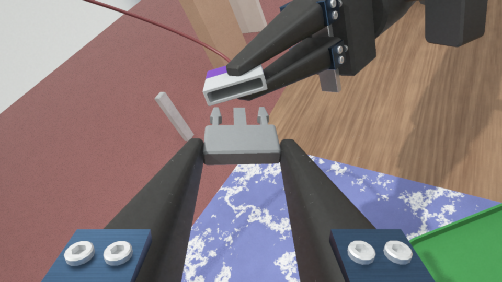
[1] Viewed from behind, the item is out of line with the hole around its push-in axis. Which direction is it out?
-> Clockwise
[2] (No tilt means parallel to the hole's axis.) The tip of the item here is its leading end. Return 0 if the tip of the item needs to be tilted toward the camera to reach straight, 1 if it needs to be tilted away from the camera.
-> 1
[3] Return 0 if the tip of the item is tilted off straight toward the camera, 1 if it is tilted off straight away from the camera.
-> 0
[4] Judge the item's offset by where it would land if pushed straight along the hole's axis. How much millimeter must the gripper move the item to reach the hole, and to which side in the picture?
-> 2.3 mm to the left
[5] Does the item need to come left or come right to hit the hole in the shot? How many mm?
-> Left, 2.3 mm
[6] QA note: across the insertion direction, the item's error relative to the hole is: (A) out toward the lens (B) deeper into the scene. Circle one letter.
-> B
